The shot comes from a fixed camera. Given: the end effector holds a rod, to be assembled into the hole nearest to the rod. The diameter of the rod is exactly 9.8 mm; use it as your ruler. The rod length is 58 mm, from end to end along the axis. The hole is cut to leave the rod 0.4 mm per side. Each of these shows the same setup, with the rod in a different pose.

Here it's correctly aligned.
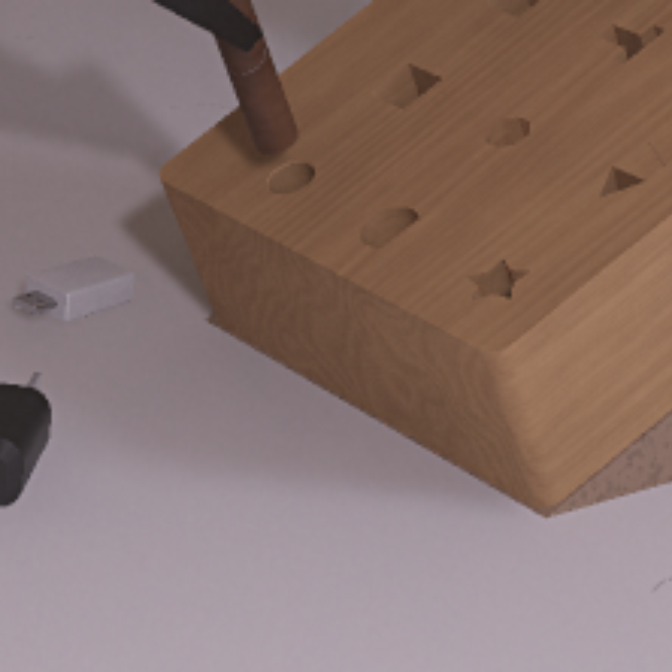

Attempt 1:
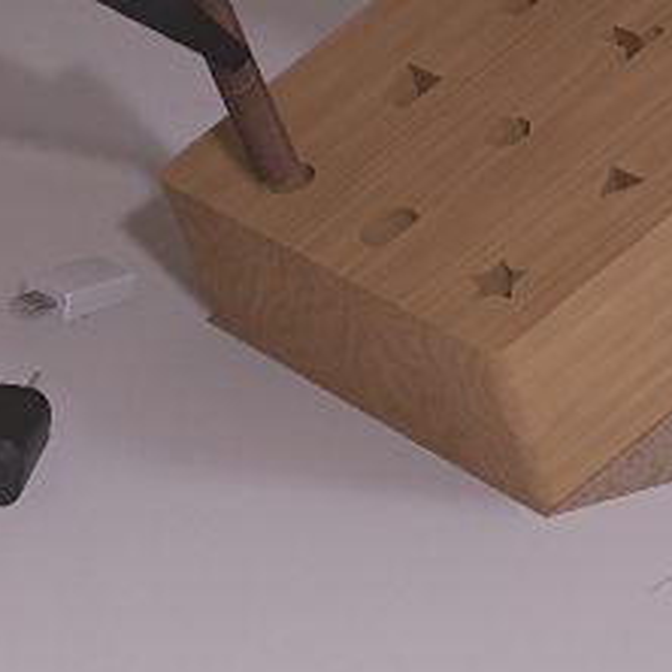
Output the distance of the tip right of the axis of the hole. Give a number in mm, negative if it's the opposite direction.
-2.1
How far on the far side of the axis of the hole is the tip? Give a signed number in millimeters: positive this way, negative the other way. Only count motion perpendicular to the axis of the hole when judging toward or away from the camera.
-0.8
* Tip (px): (278, 170)
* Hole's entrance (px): (290, 177)
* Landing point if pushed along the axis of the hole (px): (282, 183)

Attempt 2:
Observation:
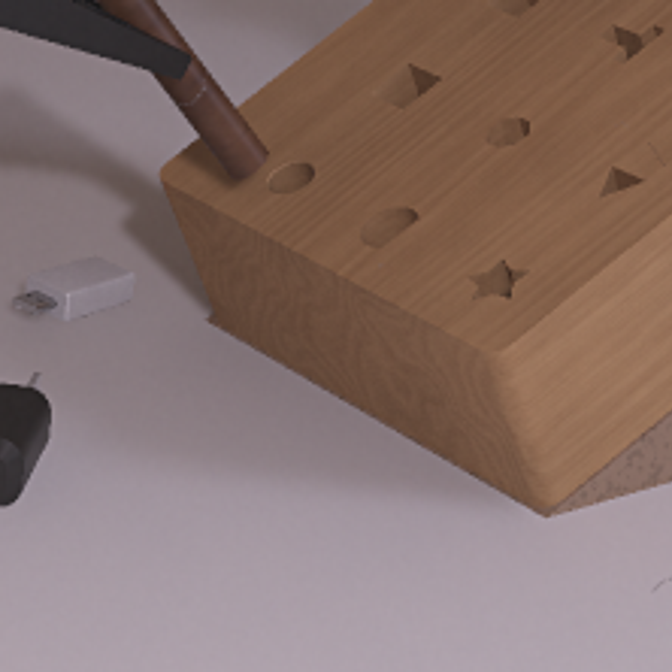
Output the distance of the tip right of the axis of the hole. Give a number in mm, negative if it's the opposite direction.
-7.3
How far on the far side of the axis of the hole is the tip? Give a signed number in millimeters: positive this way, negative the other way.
-1.0
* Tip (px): (249, 164)
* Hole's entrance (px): (290, 177)
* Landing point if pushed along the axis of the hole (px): (260, 192)

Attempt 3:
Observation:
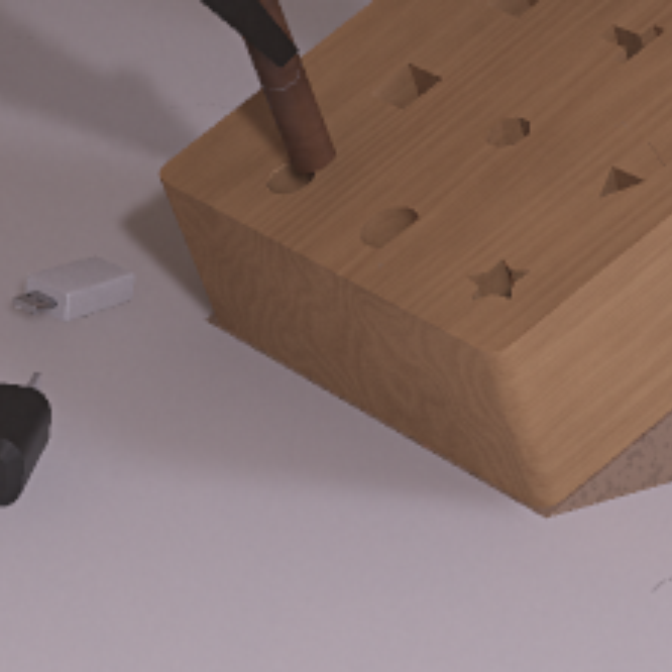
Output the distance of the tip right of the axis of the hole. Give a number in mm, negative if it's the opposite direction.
6.0
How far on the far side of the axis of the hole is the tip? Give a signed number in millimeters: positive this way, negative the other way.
1.1
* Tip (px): (314, 159)
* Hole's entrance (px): (290, 177)
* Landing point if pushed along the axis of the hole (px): (316, 164)

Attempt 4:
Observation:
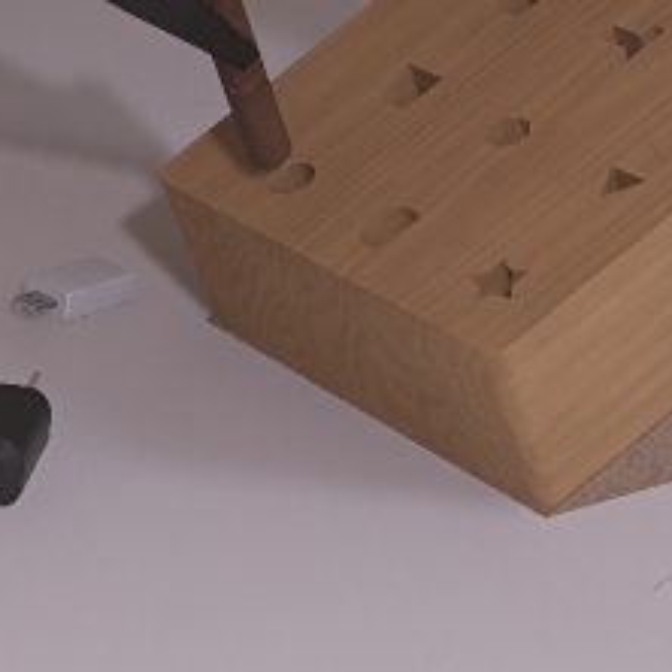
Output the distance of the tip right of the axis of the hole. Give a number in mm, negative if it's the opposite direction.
-2.3
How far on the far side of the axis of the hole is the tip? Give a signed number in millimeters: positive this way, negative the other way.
-0.2
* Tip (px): (270, 153)
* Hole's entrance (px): (290, 177)
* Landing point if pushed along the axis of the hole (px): (280, 181)

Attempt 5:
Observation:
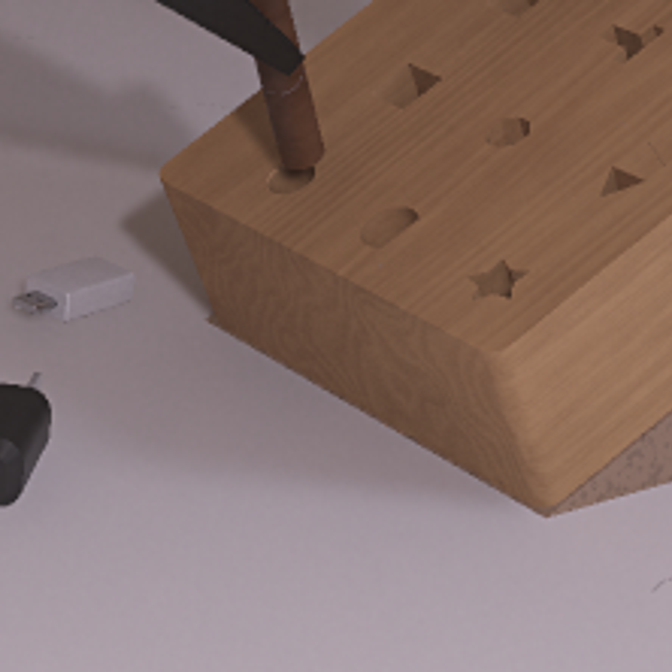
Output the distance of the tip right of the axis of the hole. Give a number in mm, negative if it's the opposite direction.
4.1
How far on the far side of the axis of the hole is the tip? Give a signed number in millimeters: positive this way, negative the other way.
-0.8
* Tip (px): (302, 154)
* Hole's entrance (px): (290, 177)
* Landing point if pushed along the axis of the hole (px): (309, 172)

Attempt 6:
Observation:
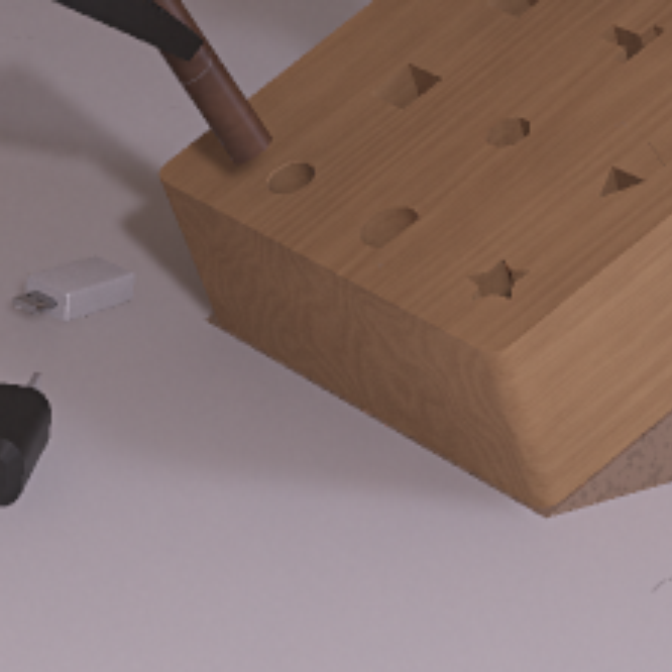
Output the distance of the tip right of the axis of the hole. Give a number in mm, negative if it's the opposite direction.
-5.6
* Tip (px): (253, 150)
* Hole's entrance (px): (290, 177)
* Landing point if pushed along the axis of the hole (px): (266, 186)

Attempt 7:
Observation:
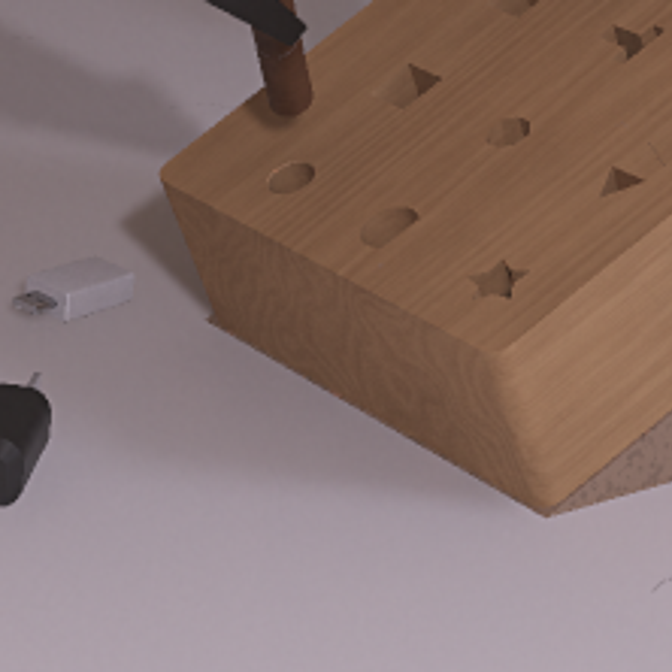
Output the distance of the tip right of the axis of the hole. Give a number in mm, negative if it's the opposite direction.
5.8
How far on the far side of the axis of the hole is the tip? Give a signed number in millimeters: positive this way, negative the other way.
8.6
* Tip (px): (290, 98)
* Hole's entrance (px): (290, 177)
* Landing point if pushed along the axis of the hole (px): (307, 146)
